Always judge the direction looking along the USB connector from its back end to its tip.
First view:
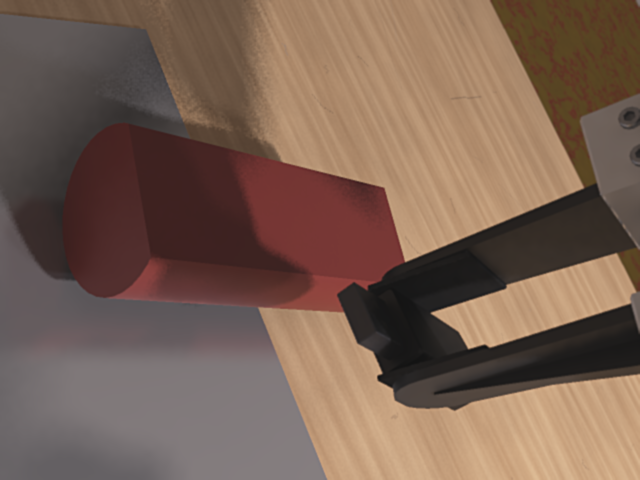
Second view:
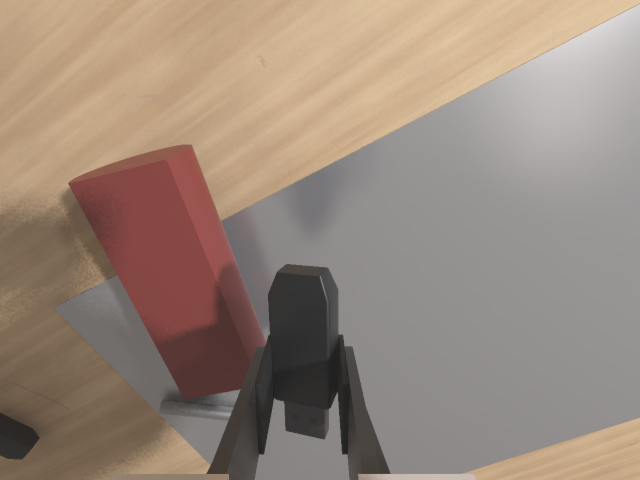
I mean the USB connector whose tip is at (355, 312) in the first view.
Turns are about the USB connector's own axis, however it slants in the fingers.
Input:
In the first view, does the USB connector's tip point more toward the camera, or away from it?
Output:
Toward

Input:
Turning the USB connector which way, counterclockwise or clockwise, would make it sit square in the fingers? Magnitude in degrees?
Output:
17° counterclockwise

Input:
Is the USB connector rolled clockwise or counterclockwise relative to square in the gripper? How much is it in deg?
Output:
17° clockwise
